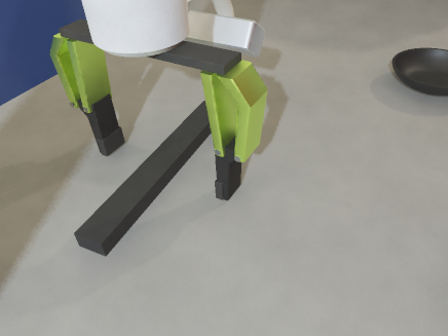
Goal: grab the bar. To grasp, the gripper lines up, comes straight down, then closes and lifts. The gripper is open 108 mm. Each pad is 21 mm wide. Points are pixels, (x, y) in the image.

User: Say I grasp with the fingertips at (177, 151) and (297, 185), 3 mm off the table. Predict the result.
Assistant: A finger hits the bar on the way in.
